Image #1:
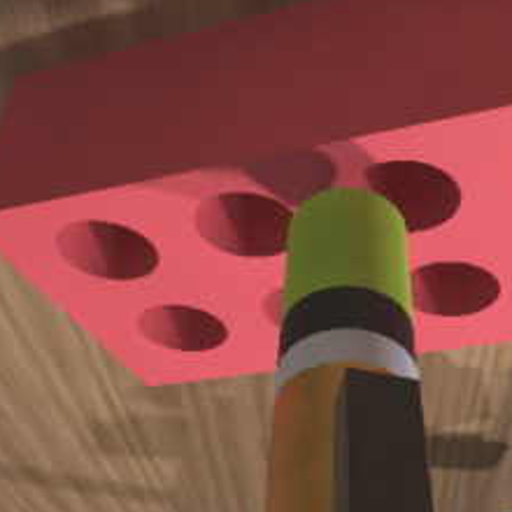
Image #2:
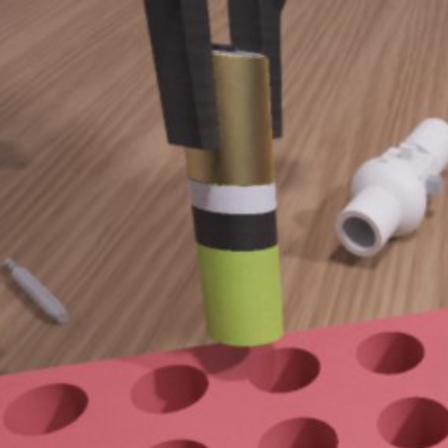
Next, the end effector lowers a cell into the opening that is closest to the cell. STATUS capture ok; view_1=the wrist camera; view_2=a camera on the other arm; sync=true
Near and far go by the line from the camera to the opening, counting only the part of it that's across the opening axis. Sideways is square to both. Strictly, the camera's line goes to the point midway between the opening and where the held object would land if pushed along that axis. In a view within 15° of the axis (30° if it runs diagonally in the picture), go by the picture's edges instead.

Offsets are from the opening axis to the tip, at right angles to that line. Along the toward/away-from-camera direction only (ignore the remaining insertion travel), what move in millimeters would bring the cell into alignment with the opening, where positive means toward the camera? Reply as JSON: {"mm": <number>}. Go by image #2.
{"mm": 6}
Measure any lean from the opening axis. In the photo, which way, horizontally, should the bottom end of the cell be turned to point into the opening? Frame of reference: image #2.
Right
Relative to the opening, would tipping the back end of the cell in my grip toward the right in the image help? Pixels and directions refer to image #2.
No
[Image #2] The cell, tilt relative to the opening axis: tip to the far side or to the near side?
Near side
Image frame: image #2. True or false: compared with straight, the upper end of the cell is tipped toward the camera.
False
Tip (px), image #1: (347, 234)
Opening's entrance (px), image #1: (403, 198)
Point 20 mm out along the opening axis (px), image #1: (400, 287)
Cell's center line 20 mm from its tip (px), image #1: (347, 309)
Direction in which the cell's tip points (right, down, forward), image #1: [0.00, -0.62, 0.78]
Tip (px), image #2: (245, 332)
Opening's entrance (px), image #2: (284, 369)
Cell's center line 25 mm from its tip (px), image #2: (237, 245)
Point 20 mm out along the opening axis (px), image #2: (270, 313)
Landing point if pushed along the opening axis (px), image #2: (253, 362)
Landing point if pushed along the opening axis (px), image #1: (351, 187)
